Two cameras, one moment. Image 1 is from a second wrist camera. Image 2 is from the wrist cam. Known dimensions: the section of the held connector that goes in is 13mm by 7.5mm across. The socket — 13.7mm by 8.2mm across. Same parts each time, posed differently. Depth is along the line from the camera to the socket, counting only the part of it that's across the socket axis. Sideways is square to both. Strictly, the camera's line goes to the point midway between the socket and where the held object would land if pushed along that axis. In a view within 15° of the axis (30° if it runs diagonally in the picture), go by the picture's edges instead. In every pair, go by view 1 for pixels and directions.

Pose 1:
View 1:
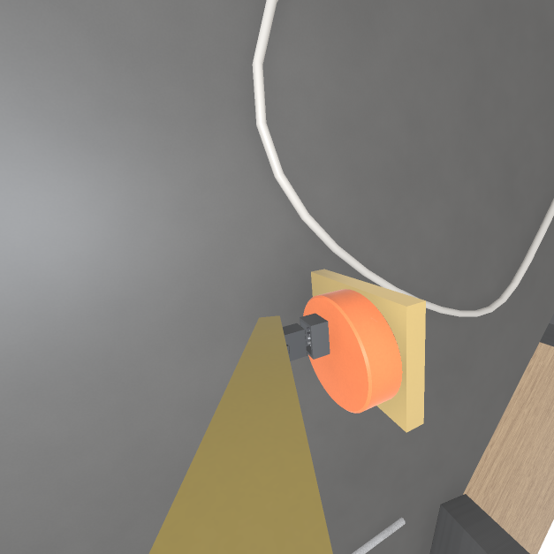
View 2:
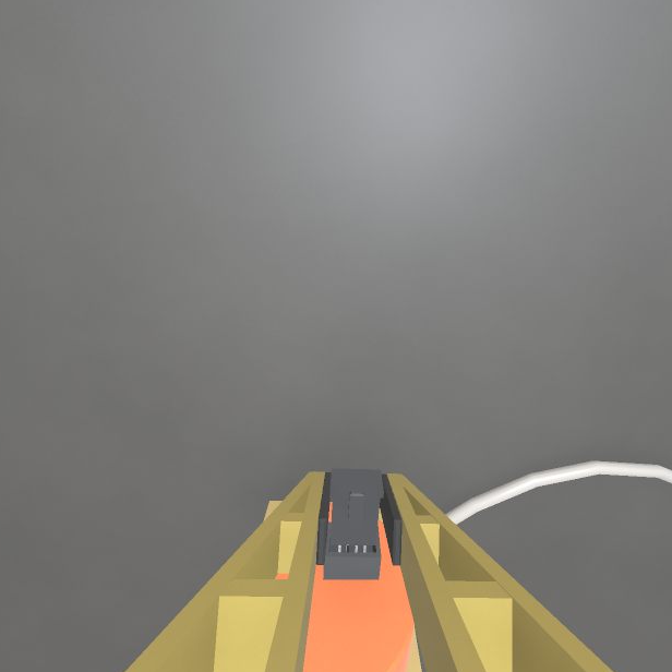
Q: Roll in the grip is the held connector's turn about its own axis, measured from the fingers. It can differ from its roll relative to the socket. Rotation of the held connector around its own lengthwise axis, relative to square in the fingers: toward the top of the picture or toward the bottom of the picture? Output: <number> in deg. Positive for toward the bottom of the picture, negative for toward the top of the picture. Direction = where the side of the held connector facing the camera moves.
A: 0.0

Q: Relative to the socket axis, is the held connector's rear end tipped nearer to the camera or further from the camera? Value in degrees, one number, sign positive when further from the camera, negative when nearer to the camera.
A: 0.0
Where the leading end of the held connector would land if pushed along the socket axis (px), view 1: (306, 337)

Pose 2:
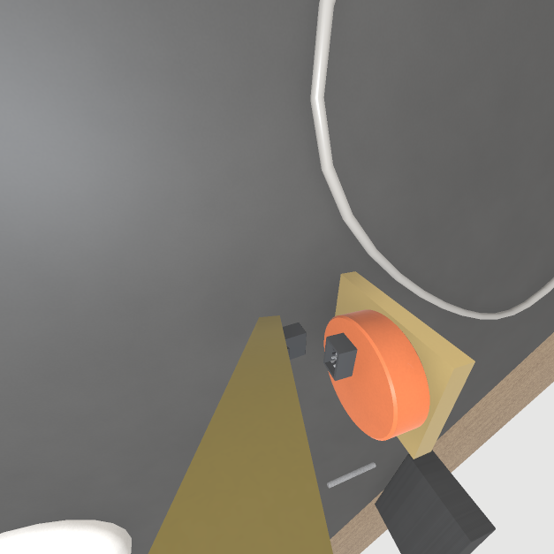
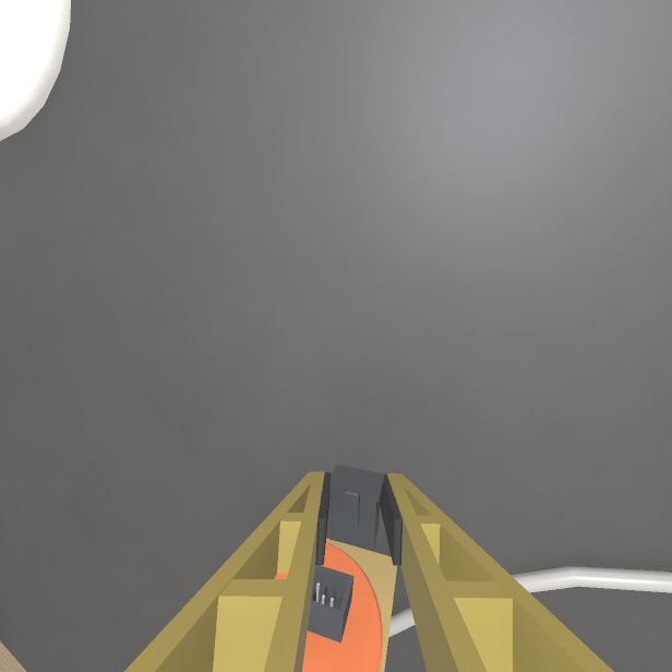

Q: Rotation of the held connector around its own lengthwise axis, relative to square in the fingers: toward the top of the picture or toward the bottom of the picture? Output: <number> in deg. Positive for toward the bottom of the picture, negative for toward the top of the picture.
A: 15.9

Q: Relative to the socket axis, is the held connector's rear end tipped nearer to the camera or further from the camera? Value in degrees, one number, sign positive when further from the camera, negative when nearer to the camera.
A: -1.0
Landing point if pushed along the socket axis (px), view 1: (321, 333)

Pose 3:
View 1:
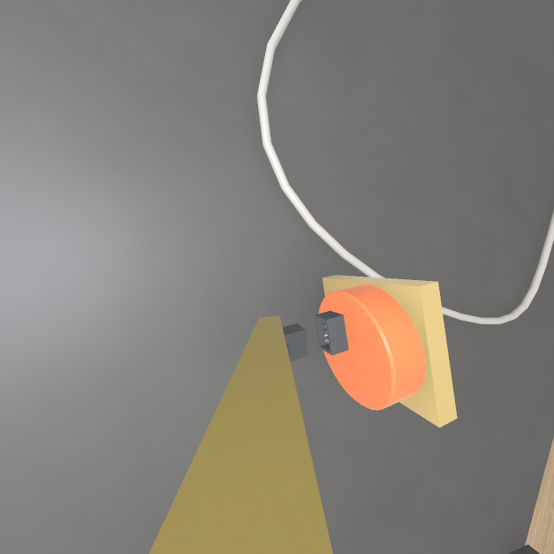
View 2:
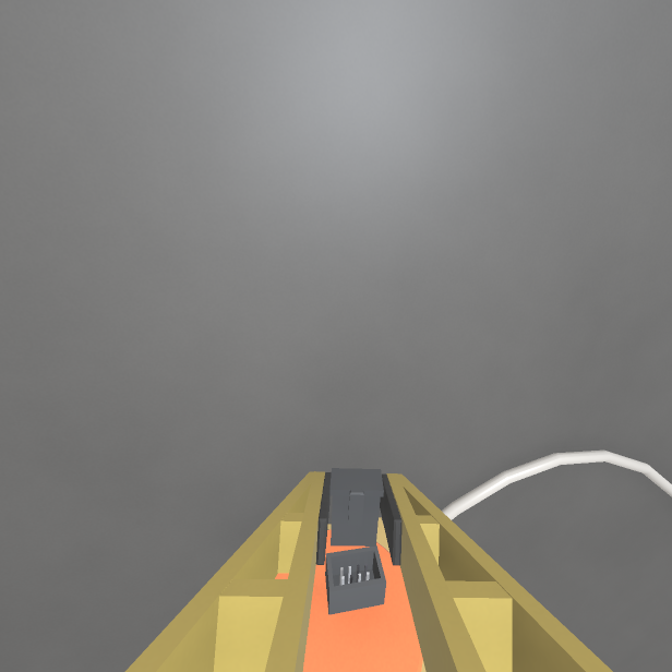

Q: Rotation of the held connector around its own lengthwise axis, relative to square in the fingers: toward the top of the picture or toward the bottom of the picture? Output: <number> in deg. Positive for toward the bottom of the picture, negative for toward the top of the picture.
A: 0.0

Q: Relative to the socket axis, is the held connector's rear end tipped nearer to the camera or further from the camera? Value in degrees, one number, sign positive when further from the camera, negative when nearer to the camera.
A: 1.1
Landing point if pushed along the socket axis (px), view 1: (320, 334)

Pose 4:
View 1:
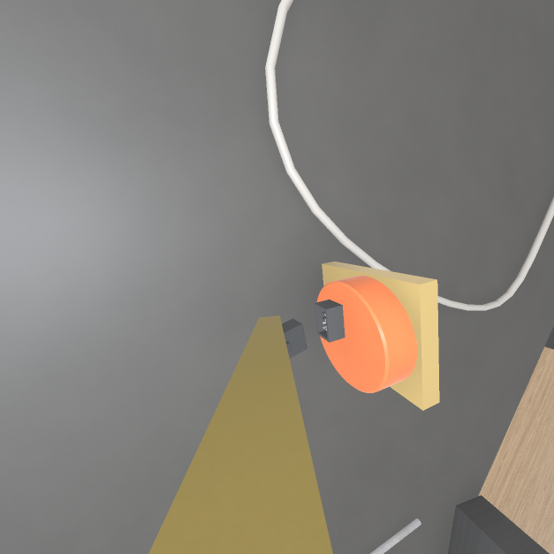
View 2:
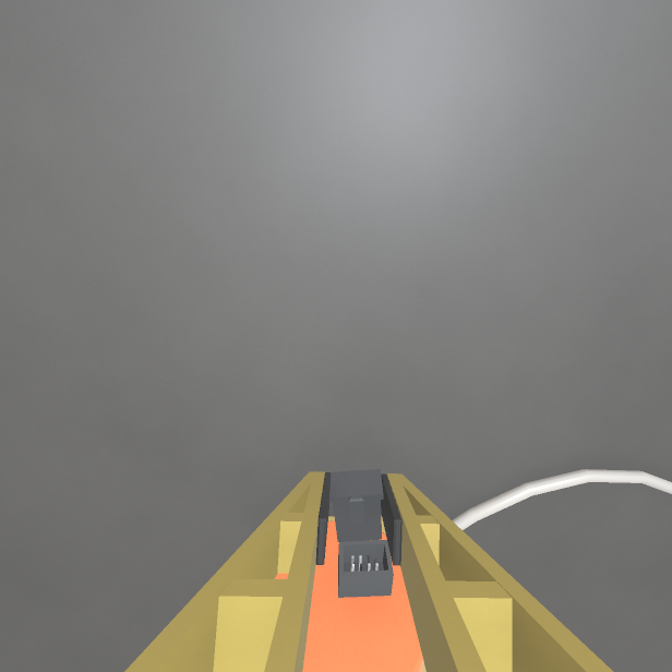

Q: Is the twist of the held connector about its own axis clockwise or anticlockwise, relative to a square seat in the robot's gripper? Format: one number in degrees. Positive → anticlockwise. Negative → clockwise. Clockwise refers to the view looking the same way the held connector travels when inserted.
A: 0.4

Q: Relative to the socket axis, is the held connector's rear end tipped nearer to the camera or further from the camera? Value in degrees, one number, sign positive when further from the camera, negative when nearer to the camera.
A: -3.1
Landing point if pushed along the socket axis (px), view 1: (321, 327)
